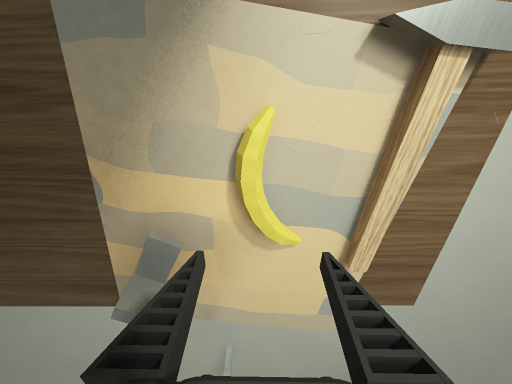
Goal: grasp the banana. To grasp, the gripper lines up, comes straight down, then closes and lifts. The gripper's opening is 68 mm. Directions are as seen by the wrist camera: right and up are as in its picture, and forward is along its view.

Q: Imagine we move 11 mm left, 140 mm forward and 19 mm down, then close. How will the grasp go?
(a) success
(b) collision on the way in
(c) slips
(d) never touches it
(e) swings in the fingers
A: b

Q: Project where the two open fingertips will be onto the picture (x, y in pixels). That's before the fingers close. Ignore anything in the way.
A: (221, 240) and (278, 241)

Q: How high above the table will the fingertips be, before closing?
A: 5 mm

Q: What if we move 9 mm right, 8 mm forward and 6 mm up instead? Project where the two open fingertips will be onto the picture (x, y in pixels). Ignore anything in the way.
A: (221, 244) and (331, 245)

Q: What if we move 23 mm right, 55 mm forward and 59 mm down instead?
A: (247, 310) and (329, 311)

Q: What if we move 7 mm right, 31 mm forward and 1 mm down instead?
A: (223, 247) and (317, 248)

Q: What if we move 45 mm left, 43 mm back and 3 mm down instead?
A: (66, 297) and (237, 299)

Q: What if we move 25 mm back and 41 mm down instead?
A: (193, 358) and (335, 361)

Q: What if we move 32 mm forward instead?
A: (214, 245) and (308, 246)

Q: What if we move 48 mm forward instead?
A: (218, 240) and (303, 241)
